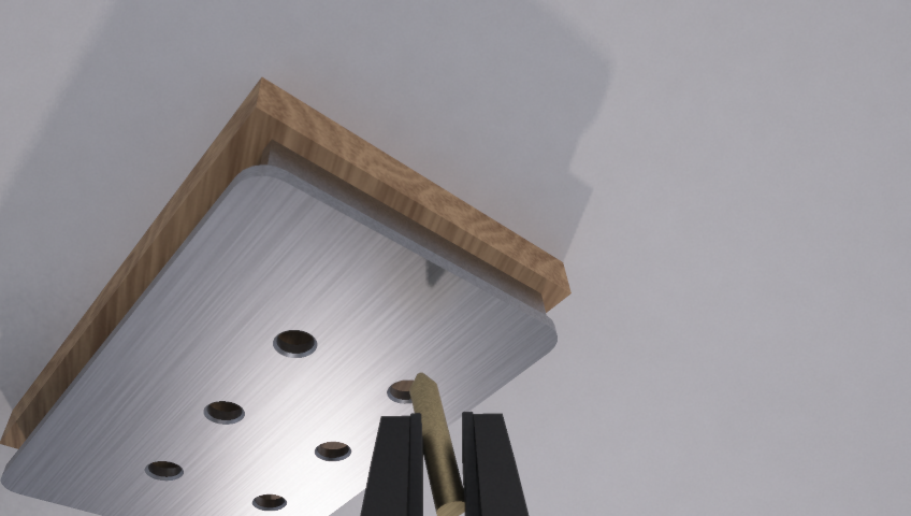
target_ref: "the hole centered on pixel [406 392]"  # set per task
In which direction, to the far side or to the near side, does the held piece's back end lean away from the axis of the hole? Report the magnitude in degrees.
0°
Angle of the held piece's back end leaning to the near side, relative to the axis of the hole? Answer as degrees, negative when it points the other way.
0
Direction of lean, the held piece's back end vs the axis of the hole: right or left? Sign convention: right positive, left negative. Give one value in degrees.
8
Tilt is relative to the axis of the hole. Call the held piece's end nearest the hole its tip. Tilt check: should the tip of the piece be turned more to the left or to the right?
right
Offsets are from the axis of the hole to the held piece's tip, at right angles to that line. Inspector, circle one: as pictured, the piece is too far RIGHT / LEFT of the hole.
Right
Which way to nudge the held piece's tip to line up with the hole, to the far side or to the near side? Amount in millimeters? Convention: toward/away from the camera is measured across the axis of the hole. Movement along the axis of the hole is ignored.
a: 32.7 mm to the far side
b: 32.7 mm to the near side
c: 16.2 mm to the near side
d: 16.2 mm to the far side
d
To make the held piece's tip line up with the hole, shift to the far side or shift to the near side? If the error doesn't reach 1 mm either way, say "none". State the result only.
Far side
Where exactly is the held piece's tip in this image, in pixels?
(420, 375)
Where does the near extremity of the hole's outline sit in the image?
(406, 381)
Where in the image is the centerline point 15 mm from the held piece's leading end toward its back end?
(435, 438)
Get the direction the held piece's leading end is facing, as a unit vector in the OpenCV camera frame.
[-0.22, -0.68, 0.70]
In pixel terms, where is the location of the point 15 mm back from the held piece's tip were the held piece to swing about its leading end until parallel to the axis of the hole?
(424, 440)
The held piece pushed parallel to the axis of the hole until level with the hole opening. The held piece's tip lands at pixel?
(418, 344)
